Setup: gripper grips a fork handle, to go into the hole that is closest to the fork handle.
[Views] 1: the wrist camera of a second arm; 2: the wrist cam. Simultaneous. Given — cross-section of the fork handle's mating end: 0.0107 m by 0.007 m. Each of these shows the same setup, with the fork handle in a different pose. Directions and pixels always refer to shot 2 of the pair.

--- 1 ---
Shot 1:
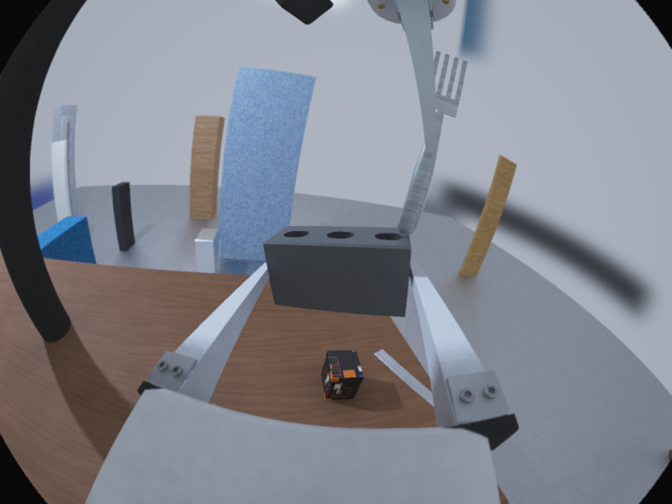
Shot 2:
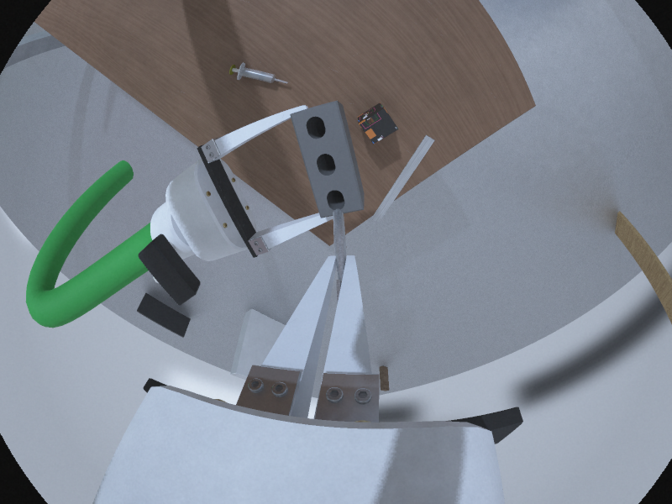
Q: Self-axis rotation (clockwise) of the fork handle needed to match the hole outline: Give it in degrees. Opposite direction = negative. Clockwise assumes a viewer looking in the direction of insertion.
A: +1
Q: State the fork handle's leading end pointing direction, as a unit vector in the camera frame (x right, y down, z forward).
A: [-0.05, -0.71, 0.70]

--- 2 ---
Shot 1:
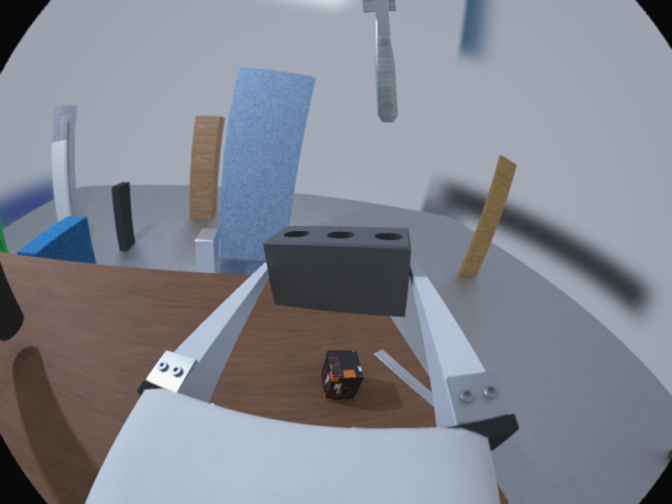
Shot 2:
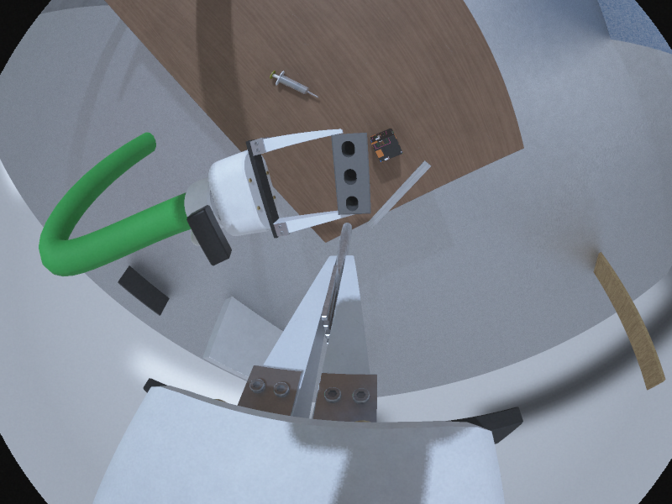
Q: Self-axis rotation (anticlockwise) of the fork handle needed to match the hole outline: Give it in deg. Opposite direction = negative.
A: 0
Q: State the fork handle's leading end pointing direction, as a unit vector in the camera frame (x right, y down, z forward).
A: [0.09, -0.48, 0.87]

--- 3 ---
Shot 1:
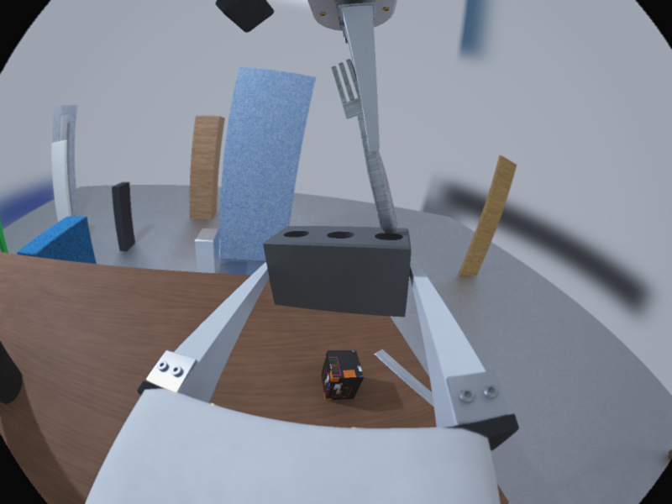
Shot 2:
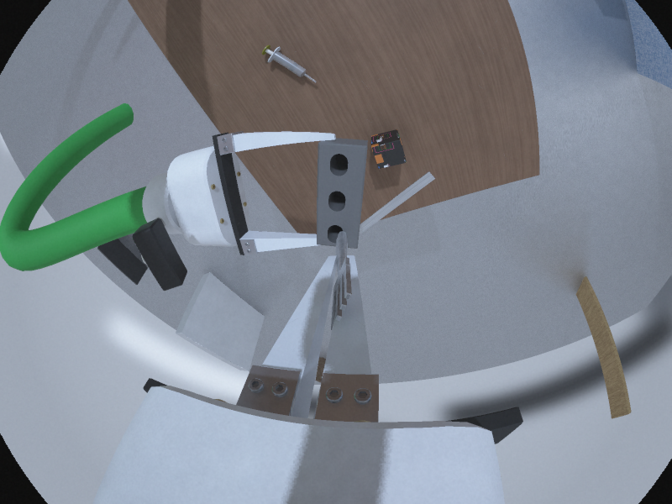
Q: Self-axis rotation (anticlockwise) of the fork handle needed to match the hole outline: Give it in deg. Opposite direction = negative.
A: +16
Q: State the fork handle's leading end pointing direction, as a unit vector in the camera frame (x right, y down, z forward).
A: [0.00, -0.34, 0.94]
